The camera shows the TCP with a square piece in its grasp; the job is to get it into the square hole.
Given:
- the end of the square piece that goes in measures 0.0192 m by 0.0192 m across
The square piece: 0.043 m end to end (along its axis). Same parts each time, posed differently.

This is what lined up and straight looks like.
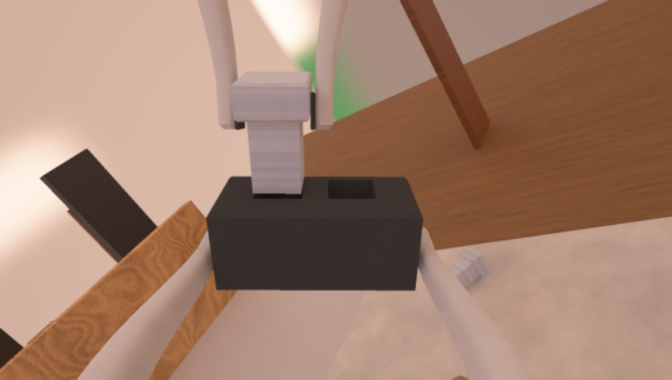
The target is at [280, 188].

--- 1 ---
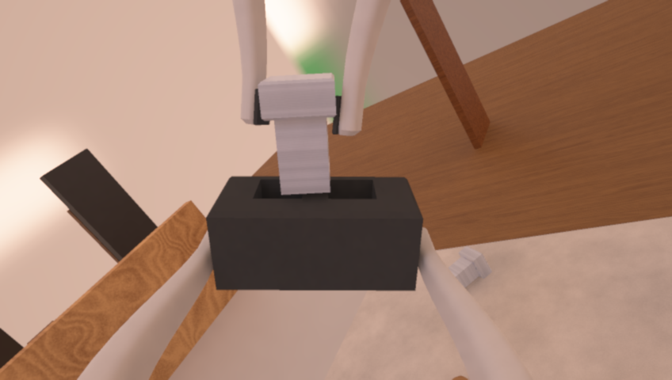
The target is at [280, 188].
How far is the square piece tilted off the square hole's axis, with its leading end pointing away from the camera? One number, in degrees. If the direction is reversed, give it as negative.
-5
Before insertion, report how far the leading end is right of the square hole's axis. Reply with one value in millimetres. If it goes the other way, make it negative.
11.2
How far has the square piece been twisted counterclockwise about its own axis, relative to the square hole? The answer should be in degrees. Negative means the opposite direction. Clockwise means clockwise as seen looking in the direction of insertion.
1
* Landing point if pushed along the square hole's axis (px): [307, 190]

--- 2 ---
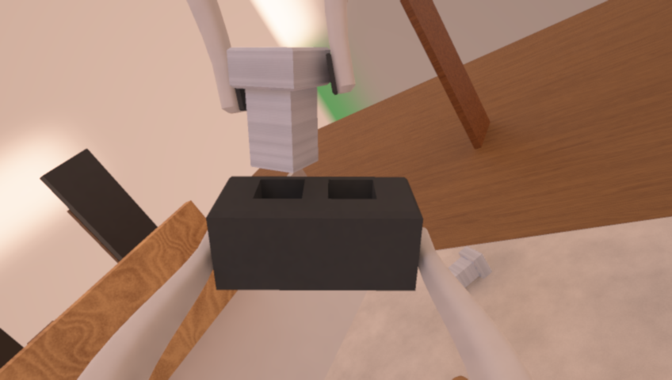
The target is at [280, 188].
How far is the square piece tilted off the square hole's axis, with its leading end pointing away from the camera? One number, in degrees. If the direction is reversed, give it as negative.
-5
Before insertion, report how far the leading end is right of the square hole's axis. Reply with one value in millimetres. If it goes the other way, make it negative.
2.5
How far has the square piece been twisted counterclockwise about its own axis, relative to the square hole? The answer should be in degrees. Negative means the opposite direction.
-26
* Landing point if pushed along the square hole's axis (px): [286, 193]

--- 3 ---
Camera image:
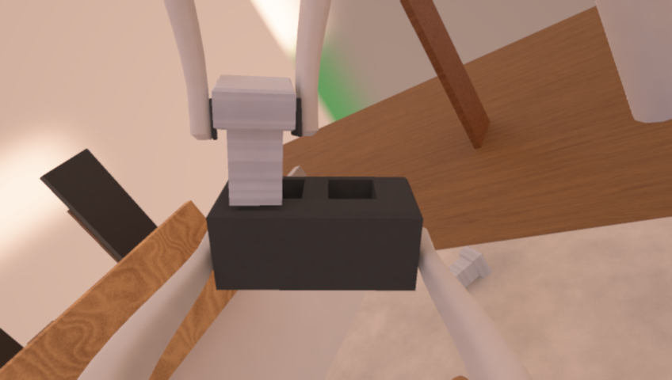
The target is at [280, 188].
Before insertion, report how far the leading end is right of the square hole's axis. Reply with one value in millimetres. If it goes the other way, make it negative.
-9.8
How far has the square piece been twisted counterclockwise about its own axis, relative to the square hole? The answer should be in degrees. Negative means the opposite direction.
9
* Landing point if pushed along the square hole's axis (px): [256, 199]

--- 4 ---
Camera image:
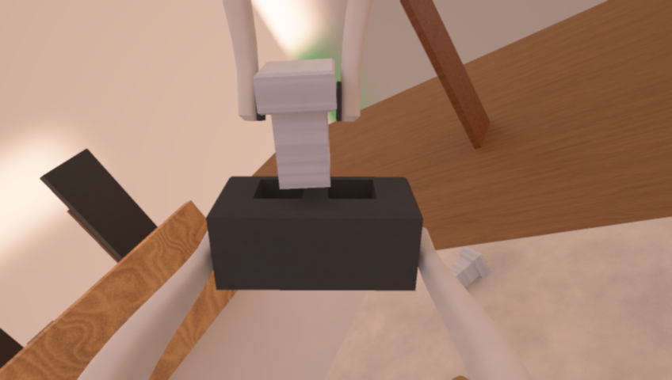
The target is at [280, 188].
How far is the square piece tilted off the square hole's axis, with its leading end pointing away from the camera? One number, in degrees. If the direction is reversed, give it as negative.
1
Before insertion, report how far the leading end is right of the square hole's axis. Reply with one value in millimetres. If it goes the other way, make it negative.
10.9
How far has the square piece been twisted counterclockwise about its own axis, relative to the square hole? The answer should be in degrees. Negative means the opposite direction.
0
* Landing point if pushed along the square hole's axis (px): [306, 194]

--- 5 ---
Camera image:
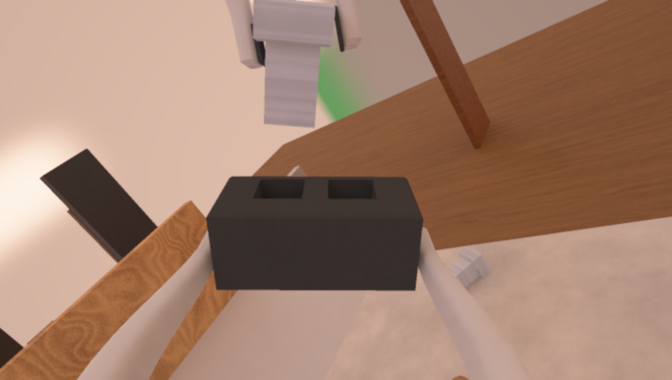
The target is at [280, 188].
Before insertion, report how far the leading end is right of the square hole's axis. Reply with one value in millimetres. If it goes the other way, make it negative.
5.6
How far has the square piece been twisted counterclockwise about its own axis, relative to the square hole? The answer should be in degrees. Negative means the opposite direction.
2
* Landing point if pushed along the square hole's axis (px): [293, 184]

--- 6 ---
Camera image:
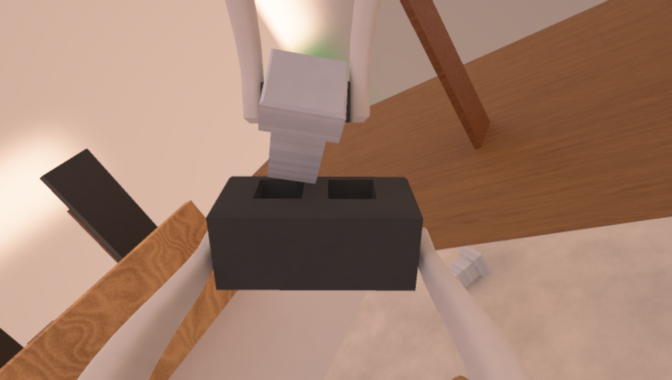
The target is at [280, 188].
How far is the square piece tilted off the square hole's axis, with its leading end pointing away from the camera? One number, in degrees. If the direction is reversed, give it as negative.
32
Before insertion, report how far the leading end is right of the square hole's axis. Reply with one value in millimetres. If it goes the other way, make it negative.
6.2
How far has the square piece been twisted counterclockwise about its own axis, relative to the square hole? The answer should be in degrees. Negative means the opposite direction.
0
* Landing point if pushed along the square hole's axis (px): [295, 187]

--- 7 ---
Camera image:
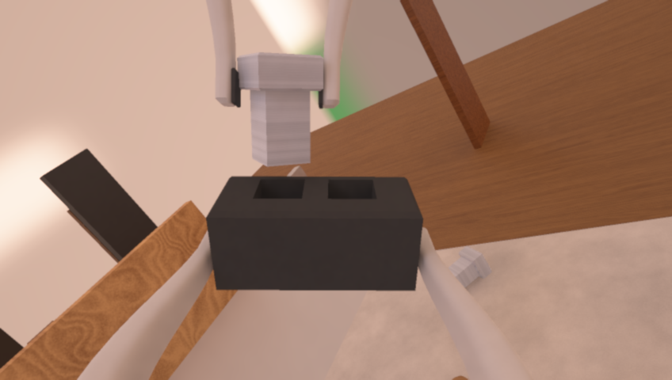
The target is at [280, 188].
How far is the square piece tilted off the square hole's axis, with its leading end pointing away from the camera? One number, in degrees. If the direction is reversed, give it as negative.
-10
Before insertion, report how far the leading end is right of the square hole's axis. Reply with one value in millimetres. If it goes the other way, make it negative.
0.8
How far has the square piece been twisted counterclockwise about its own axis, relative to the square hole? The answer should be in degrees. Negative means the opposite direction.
29
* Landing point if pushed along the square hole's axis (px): [281, 178]
